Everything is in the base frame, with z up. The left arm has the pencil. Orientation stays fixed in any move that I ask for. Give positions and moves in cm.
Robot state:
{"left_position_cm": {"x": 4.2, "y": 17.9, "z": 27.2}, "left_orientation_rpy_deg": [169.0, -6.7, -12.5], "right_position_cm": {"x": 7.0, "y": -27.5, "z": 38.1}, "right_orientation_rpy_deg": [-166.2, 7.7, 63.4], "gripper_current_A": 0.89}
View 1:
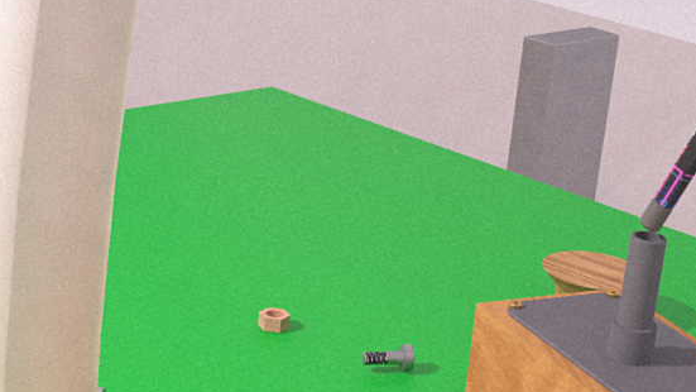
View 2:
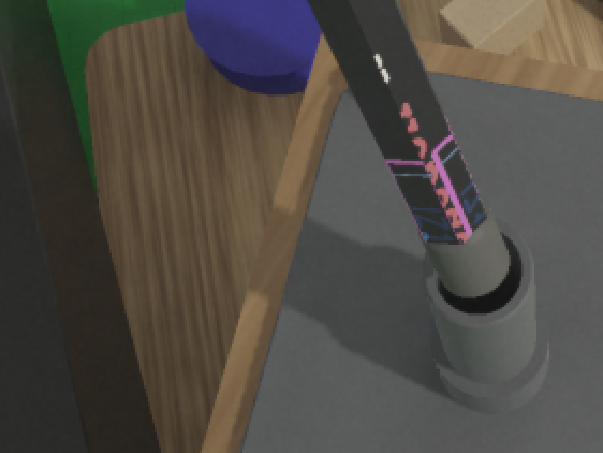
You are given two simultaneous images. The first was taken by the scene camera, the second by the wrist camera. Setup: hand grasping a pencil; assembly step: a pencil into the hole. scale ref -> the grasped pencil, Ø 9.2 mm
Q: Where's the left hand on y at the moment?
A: 17.9 cm

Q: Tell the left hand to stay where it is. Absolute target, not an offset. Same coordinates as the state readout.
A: {"x": 4.2, "y": 17.9, "z": 27.2}
